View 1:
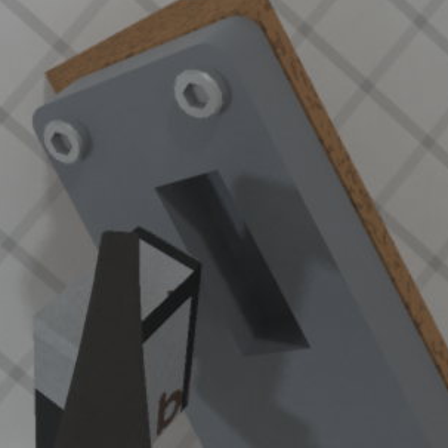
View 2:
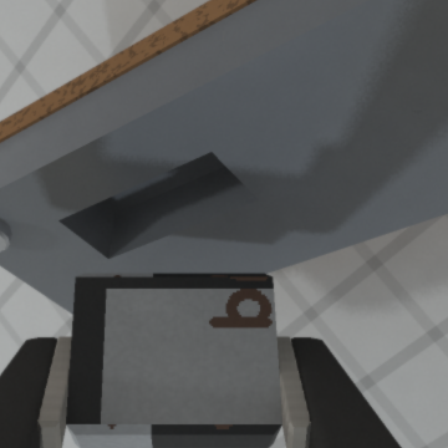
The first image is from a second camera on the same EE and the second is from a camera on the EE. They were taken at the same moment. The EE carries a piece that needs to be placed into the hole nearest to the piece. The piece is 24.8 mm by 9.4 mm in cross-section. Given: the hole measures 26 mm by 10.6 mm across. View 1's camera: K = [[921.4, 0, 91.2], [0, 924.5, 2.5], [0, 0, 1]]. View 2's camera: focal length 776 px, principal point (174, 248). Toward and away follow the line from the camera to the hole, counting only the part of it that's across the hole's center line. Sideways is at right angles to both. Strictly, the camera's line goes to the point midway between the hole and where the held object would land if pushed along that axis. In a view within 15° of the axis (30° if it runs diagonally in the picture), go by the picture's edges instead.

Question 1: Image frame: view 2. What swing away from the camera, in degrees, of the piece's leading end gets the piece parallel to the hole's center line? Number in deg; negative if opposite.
8
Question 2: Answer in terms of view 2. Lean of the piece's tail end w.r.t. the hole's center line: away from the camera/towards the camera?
away
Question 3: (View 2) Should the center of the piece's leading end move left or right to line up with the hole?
left
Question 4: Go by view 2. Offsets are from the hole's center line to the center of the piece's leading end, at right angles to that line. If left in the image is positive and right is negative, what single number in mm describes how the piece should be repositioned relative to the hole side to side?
+3.7 mm
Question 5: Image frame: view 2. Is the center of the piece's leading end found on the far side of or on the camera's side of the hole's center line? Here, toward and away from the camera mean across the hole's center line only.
far side
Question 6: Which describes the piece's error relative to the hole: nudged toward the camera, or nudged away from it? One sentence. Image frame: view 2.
It's nudged away from the camera.
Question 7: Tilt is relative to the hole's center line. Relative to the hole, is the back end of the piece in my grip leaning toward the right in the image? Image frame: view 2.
Yes
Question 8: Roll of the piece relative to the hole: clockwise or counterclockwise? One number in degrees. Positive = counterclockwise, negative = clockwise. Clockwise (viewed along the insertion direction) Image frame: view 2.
-38
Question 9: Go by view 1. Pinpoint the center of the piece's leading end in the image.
(168, 313)
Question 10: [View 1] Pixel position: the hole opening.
(230, 266)
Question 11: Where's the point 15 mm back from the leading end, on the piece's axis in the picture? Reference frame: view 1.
(91, 389)
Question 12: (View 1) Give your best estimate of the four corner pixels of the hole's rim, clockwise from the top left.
(154, 187), (217, 169), (311, 348), (243, 356)
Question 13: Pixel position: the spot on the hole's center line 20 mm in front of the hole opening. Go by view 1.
(159, 363)
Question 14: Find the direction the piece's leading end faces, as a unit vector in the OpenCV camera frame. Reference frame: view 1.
[0.65, -0.36, 0.67]
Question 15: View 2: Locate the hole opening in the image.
(155, 210)
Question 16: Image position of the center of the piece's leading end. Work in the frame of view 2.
(174, 285)
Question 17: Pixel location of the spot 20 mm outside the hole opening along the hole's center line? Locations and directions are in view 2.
(137, 341)
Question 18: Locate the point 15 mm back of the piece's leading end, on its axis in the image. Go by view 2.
(174, 396)
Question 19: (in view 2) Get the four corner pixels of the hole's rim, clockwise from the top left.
(58, 220), (211, 151), (258, 200), (108, 259)
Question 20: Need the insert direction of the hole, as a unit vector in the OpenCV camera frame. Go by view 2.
[0.09, -0.81, 0.59]
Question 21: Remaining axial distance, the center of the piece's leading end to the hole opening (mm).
9.0 mm
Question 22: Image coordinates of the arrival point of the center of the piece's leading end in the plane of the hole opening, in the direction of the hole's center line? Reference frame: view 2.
(179, 231)
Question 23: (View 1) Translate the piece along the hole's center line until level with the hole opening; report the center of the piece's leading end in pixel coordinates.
(199, 273)
